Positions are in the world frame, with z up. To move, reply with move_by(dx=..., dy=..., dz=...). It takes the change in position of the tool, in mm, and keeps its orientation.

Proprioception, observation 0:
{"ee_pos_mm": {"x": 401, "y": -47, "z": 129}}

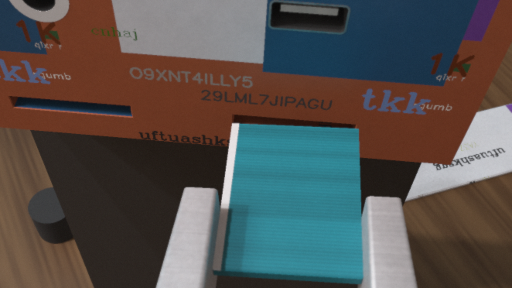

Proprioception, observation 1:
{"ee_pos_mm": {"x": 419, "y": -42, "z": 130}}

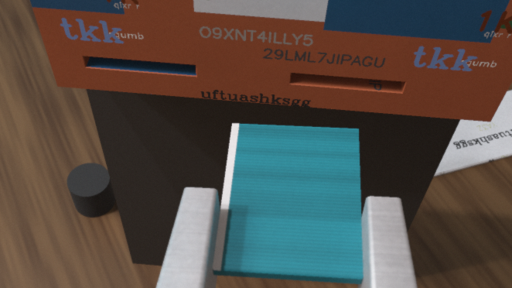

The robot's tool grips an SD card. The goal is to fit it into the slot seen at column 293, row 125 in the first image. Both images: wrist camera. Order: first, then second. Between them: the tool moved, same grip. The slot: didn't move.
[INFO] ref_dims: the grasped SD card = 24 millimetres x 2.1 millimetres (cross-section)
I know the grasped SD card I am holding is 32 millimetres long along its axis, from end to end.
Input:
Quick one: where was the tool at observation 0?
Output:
{"x": 401, "y": -47, "z": 129}
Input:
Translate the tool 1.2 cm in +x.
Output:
move_by(dx=12, dy=0, dz=0)
